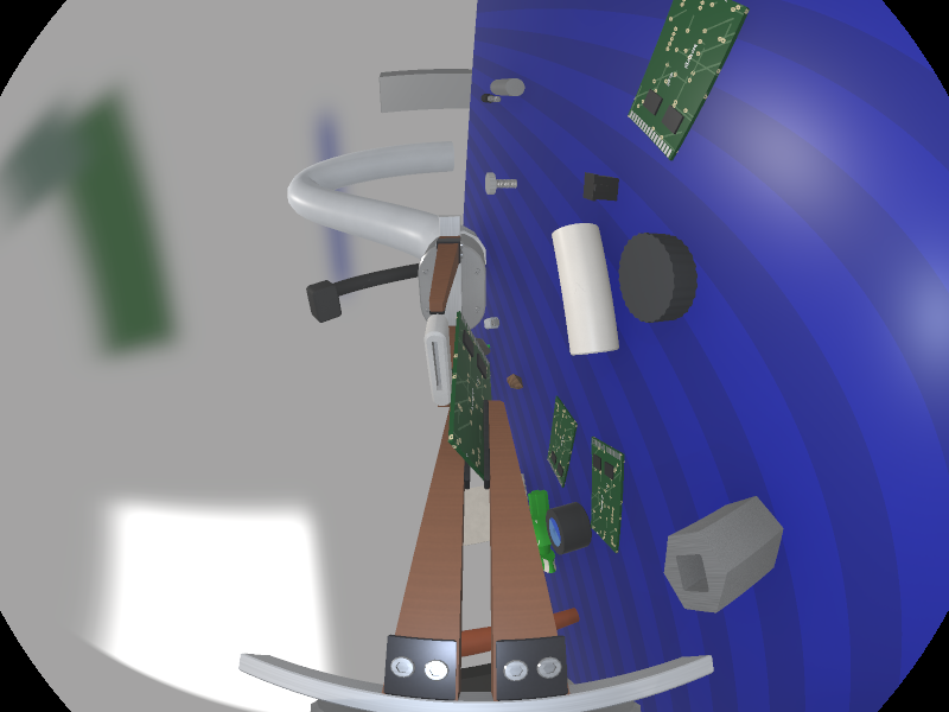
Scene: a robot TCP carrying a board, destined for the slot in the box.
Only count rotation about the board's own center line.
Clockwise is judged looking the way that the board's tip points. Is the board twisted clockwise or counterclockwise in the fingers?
counterclockwise
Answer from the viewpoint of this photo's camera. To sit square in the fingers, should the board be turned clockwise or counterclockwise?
clockwise
